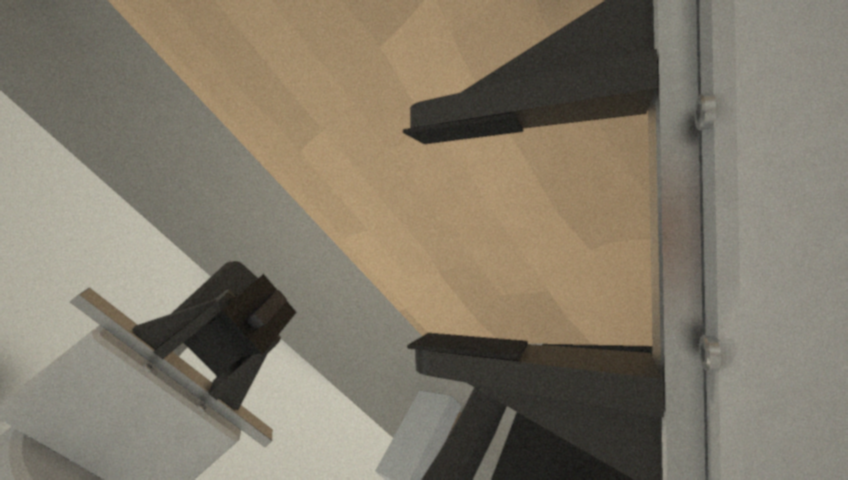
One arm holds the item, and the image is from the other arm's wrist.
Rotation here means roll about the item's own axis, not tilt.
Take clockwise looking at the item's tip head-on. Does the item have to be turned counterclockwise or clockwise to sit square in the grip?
Counterclockwise
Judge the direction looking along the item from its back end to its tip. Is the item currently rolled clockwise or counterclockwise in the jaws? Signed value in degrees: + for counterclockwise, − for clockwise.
7
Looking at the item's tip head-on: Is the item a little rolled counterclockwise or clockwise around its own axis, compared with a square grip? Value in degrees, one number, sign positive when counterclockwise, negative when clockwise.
-7
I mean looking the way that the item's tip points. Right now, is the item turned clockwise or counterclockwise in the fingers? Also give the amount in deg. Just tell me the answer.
Counterclockwise, 7 degrees
